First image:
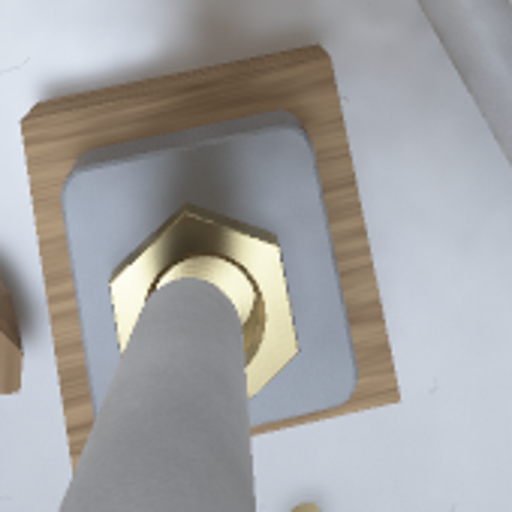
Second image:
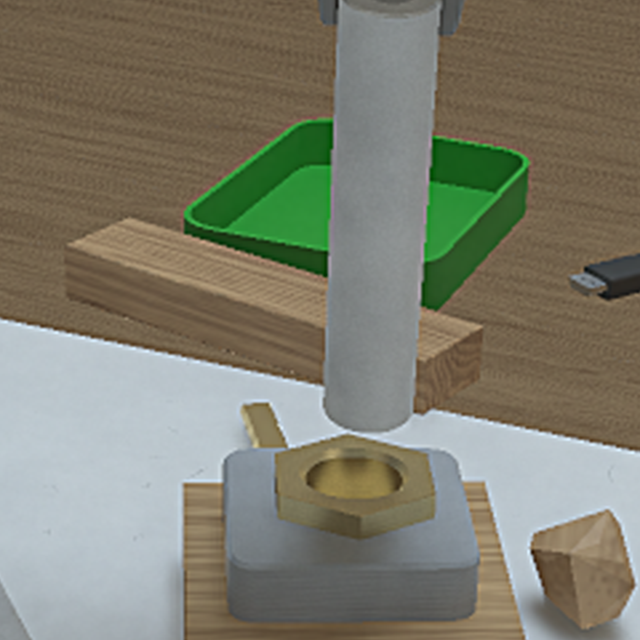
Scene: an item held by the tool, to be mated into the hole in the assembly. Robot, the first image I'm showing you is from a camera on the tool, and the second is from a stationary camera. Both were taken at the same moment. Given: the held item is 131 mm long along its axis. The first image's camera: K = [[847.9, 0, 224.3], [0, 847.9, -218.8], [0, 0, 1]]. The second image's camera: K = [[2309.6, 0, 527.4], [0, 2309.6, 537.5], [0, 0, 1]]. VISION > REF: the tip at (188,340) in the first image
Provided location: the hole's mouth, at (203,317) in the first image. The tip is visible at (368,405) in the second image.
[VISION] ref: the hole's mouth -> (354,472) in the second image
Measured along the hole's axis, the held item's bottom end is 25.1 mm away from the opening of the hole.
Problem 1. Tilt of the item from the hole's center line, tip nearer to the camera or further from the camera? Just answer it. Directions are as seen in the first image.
Further
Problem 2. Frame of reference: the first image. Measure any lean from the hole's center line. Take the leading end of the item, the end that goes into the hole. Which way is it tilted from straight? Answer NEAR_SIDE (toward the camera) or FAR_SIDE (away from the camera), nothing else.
FAR_SIDE
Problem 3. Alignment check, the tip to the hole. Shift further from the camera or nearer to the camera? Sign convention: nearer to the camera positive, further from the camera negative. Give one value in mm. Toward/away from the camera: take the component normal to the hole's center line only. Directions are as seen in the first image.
-6.1
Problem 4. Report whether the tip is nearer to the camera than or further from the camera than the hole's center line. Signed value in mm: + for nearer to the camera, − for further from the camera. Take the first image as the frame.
6.1
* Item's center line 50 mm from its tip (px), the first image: (176,414)
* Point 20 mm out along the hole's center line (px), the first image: (204,357)
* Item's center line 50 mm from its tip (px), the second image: (375,260)
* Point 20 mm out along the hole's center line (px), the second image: (356,411)
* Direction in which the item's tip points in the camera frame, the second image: [-0.09, 0.76, 0.65]
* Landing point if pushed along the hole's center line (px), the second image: (364,483)
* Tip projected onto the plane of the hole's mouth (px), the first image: (189,292)
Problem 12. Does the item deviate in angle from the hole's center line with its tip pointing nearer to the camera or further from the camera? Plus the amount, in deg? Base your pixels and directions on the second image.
Further, 11.8°
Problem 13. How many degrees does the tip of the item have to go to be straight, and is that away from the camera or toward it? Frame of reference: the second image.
11.8°, toward the camera
